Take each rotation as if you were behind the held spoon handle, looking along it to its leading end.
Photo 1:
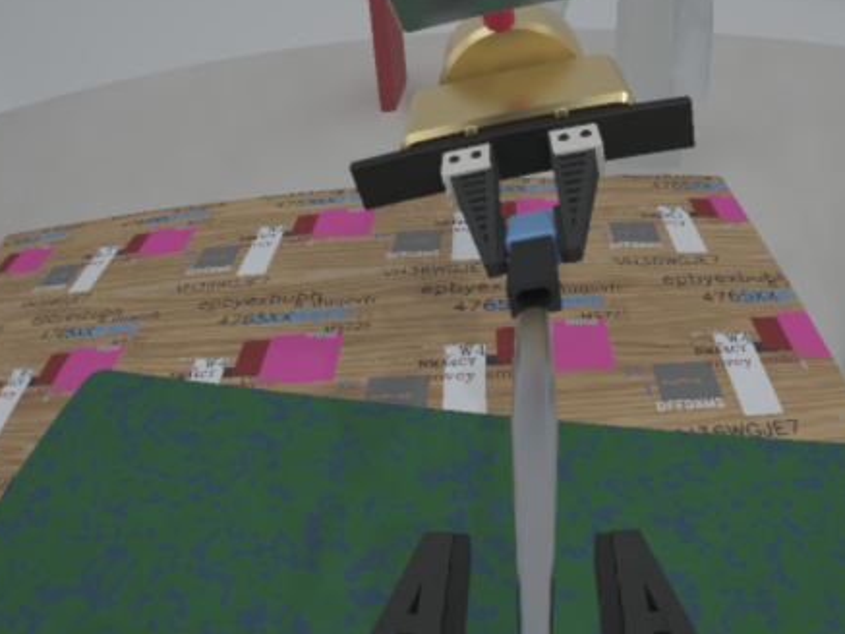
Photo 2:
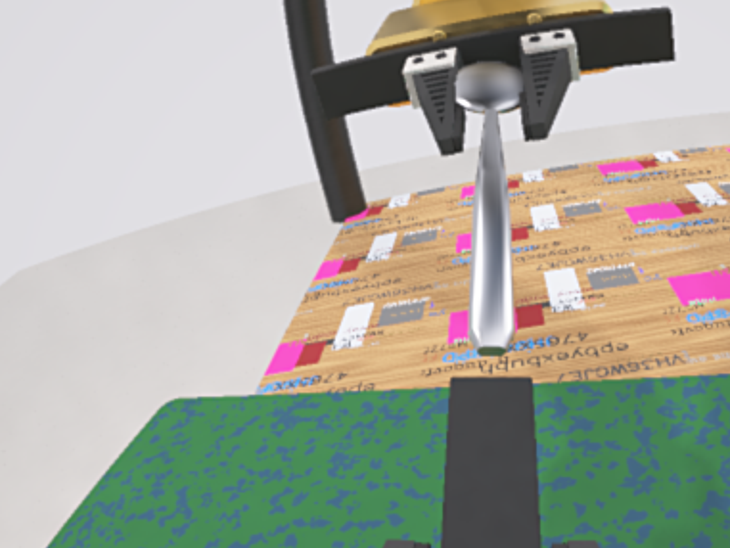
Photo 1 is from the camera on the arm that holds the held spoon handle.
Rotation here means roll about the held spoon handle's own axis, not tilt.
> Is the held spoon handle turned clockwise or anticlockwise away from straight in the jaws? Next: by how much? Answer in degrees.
11° anticlockwise
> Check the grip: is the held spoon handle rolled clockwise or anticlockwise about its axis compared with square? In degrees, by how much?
11° anticlockwise
